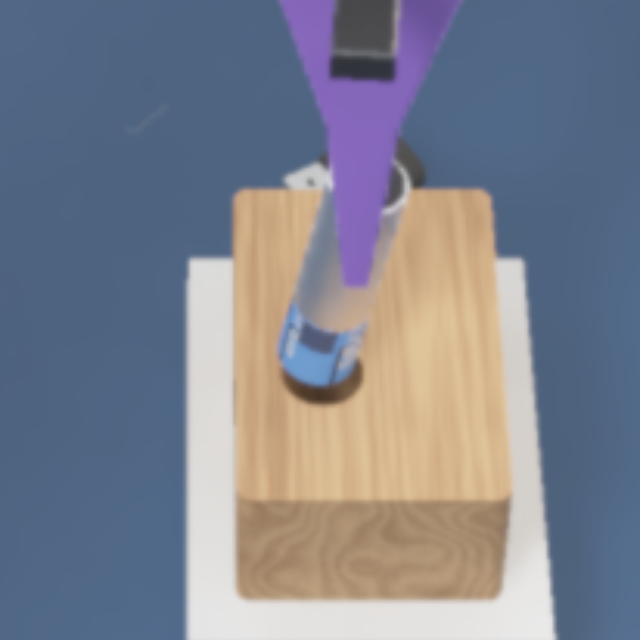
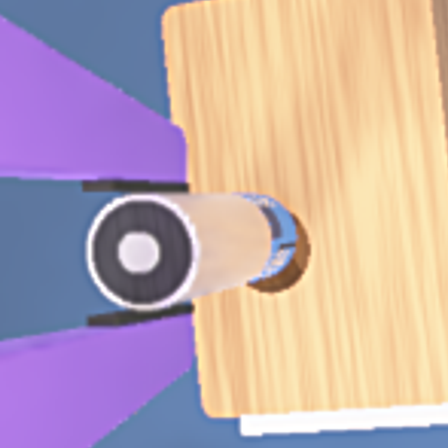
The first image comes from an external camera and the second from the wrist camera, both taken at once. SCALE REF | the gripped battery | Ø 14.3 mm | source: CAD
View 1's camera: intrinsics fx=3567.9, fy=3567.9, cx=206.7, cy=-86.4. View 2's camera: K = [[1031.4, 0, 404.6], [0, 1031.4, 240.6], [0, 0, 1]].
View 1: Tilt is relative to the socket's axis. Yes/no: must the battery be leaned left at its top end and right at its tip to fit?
yes
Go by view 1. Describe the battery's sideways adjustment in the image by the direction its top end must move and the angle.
Left, 9°
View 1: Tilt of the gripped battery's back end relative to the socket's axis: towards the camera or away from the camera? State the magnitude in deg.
Towards, 2°
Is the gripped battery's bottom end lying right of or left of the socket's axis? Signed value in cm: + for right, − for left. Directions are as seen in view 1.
-0.13
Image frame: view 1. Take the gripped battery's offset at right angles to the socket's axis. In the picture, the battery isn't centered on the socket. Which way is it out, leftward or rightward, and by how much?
Leftward, 1.3 mm
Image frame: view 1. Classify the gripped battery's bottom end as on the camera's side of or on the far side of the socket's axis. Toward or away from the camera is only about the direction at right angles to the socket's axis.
Far side
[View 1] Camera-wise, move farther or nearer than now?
Nearer
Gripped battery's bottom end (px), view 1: x=316, y=354
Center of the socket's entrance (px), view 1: x=322, y=373
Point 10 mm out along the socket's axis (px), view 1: x=324, y=338
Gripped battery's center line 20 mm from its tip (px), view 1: x=336, y=287
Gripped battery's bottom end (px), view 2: x=255, y=236
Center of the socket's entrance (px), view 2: x=269, y=249
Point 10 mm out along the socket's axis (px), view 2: x=243, y=251
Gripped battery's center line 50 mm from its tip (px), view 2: x=141, y=252
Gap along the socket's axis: 0.24 cm
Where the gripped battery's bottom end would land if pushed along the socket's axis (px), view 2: x=261, y=236
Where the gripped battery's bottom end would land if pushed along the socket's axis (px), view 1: x=315, y=362
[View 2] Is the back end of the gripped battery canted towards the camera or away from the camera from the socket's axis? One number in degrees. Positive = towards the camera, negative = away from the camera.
9
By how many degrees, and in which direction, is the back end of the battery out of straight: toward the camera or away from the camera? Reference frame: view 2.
9°, toward the camera
